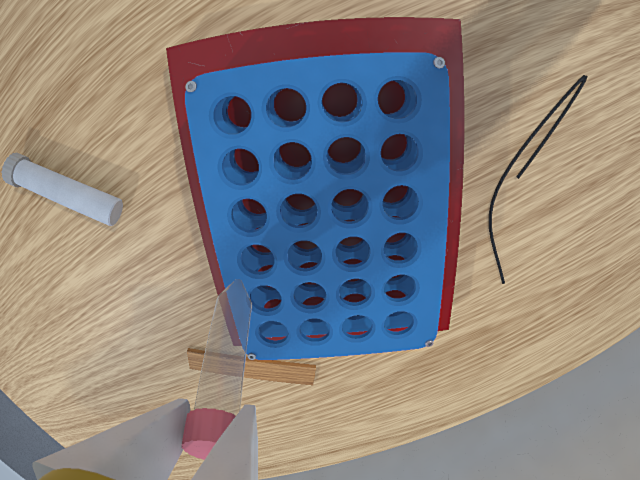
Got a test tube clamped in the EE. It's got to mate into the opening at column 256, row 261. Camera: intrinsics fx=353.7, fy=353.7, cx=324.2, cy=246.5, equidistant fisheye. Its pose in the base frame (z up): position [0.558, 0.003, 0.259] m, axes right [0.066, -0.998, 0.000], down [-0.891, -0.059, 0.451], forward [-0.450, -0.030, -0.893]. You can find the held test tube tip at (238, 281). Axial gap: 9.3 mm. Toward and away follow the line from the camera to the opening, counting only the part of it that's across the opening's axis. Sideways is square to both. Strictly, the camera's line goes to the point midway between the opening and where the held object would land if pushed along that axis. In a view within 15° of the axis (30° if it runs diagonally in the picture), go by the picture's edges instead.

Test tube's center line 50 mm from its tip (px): (226, 348)
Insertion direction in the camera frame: [0.00, -0.45, 0.89]
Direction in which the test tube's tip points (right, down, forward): [-0.06, -0.59, 0.81]
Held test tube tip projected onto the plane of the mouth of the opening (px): (241, 273)
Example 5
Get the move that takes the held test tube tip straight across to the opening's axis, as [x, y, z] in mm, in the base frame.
[9.6, -10.2, 0.0]
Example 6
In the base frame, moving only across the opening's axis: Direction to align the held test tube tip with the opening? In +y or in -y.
-y
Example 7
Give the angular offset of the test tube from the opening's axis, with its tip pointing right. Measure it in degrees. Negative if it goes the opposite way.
-7
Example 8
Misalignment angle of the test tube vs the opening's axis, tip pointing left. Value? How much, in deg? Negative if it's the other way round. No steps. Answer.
7
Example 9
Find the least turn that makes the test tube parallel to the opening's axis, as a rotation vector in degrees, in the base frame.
[-4, 9, 0]
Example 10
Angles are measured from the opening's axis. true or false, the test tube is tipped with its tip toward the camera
true
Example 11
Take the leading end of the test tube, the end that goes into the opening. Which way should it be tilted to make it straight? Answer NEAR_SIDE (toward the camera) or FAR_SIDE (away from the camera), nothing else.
FAR_SIDE
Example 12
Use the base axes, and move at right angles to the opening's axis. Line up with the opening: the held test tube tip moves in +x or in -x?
+x
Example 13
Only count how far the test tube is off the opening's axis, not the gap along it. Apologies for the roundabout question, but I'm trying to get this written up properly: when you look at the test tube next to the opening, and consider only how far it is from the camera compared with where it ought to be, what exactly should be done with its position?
Move it closer to the camera
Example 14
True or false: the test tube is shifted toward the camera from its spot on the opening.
False
